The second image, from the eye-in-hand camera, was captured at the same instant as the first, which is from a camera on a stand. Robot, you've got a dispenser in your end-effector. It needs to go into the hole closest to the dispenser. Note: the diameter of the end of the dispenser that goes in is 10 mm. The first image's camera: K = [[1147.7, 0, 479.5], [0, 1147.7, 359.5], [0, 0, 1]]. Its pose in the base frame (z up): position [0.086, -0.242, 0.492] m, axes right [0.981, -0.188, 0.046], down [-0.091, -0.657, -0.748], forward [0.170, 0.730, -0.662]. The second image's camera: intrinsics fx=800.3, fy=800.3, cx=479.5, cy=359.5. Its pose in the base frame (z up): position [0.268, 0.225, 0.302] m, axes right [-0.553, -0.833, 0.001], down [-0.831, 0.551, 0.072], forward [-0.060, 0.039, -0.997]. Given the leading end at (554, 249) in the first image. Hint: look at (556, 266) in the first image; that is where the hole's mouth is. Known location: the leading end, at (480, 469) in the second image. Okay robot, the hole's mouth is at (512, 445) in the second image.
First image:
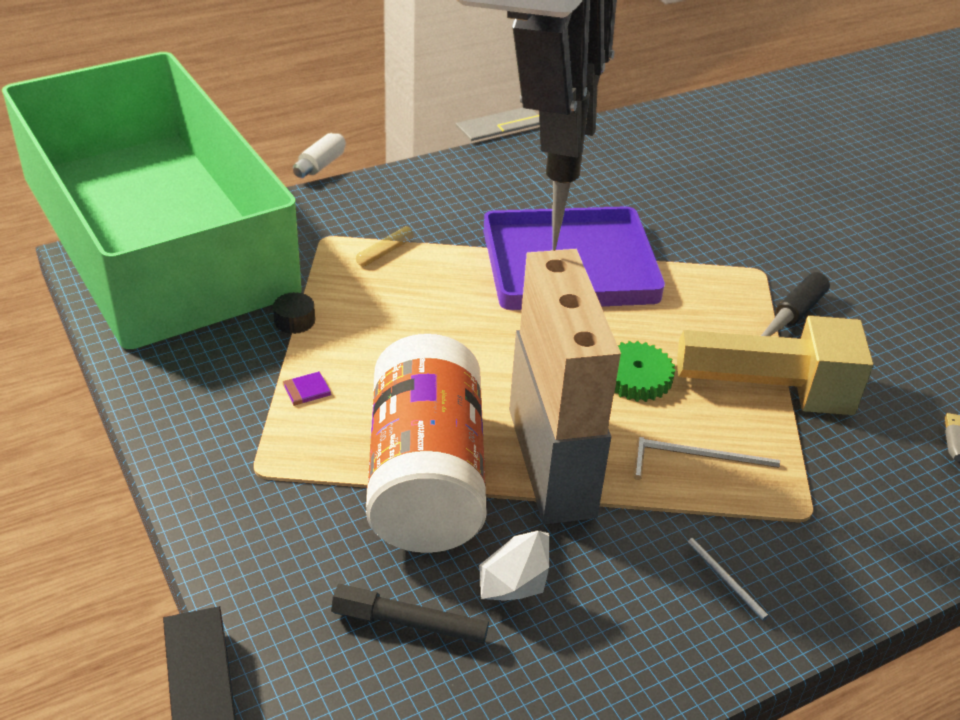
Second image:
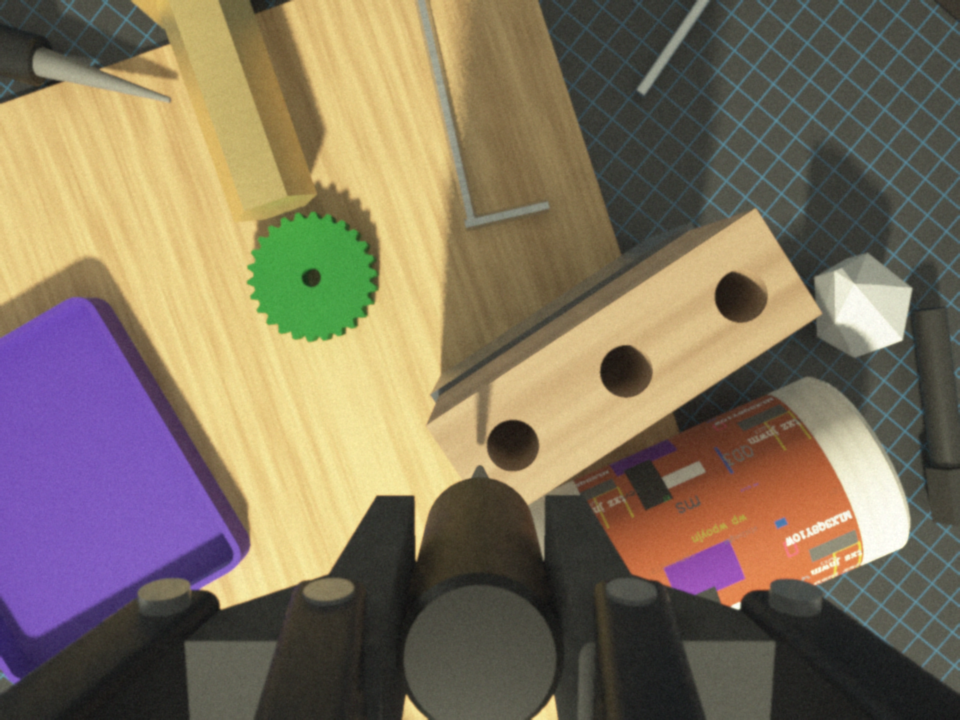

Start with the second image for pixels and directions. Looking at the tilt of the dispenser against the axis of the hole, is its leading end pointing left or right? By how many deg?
0°
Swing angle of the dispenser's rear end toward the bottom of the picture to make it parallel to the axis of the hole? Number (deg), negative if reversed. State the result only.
0
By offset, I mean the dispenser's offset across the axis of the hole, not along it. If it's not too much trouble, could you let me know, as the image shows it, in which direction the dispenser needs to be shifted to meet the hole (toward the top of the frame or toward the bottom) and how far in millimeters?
Toward the top of the frame, 5 mm
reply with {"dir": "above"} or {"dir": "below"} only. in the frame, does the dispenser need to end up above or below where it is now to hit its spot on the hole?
{"dir": "above"}
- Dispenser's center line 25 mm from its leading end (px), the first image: (558, 211)
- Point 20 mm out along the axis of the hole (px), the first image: (560, 235)
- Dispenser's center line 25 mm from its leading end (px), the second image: (480, 496)
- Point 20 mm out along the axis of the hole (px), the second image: (517, 463)
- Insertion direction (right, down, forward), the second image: [0.00, -0.07, 1.00]
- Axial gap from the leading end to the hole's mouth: 0.4 cm
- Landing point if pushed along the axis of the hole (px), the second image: (479, 465)
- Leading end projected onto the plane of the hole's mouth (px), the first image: (553, 256)
